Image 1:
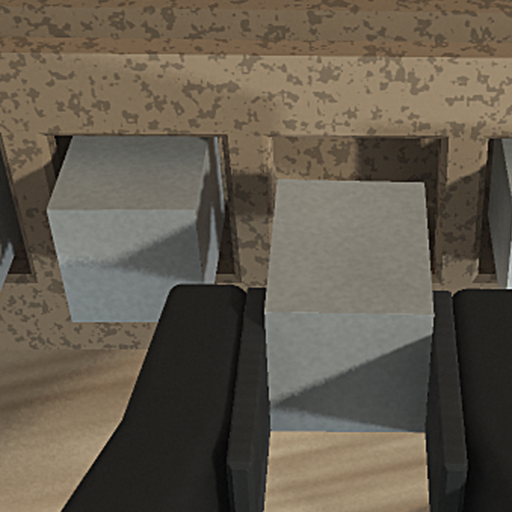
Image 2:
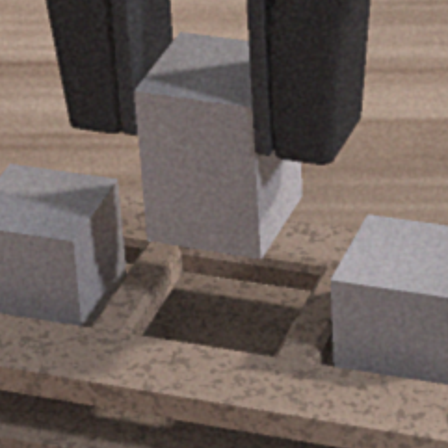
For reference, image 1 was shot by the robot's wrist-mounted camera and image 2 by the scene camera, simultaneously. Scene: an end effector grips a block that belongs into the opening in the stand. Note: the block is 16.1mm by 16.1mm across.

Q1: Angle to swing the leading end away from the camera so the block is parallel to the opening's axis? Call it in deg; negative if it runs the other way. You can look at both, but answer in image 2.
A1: 0
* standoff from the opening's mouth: 11 mm
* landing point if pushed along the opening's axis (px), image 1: (351, 189)
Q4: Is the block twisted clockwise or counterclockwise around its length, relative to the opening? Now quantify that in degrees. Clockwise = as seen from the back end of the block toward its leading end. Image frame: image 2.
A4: clockwise, 1°
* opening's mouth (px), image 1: (356, 213)
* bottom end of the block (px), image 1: (350, 240)
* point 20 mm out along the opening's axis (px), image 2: (217, 172)
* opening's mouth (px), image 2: (225, 299)
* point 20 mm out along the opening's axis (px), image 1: (356, 315)
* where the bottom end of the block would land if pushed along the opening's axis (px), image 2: (229, 284)
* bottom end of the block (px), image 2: (225, 218)
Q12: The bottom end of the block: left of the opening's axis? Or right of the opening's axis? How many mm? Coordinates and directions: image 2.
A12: right, 1 mm
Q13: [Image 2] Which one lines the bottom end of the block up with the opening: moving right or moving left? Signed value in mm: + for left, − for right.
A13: 1
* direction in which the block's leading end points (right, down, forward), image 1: [-0.04, -0.68, 0.74]
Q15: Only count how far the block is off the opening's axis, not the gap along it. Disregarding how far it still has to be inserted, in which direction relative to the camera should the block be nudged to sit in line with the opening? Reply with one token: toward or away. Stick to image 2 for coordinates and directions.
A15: toward
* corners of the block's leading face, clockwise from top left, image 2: (191, 178), (302, 195), (261, 259), (146, 241)
